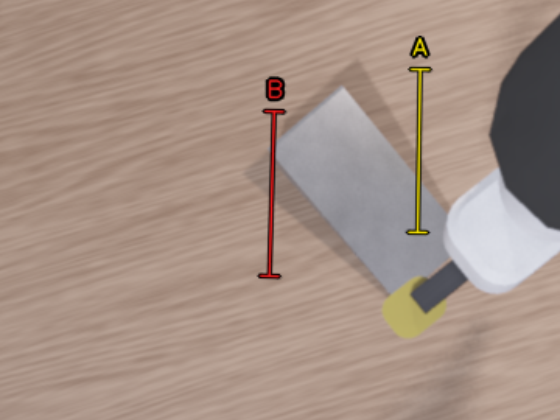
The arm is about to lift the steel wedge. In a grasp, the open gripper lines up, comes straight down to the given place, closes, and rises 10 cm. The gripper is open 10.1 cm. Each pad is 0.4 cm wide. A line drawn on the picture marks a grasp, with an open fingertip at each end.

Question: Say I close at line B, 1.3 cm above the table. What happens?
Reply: A finger catches its edge, and pushes it aside.
